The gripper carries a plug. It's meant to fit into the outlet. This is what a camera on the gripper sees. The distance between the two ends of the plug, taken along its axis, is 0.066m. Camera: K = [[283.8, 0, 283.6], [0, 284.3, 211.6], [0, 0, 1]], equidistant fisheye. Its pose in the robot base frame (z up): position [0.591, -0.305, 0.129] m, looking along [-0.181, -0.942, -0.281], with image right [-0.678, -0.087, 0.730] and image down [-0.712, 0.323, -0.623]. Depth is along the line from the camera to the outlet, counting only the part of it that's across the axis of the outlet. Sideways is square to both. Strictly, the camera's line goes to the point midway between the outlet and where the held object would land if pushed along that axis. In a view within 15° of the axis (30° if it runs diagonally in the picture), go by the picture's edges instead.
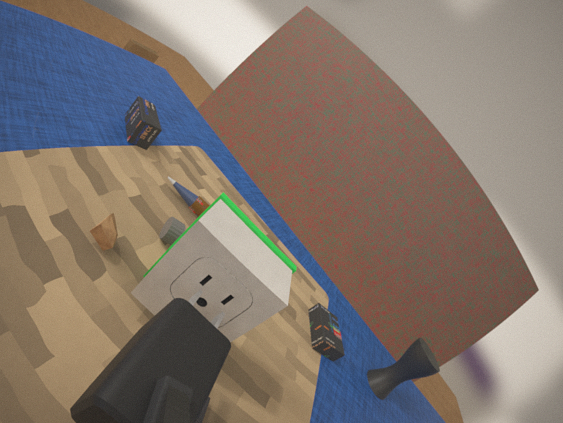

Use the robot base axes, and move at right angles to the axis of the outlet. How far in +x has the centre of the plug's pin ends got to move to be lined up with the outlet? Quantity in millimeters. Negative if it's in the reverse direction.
0.7

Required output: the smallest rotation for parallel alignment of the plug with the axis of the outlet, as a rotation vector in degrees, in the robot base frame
[1, 0, 4]

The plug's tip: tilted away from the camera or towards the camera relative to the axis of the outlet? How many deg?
away, 1°

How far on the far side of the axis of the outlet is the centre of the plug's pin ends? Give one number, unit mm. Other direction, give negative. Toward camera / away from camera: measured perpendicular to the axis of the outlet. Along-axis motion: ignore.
2.5

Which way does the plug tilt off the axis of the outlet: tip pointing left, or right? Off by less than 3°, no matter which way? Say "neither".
right

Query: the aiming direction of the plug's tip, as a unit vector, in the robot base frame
[-0.08, -1.00, 0.01]

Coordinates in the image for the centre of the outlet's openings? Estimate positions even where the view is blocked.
(209, 295)

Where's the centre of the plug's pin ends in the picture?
(201, 310)

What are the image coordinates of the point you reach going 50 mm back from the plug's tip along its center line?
(140, 399)

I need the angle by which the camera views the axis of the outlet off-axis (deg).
41°

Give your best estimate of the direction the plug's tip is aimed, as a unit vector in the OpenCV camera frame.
[0.15, -0.28, 0.95]

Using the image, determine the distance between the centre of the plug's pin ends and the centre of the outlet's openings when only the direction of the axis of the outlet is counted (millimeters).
8.0 mm

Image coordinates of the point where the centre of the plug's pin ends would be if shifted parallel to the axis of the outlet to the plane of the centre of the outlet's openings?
(207, 299)
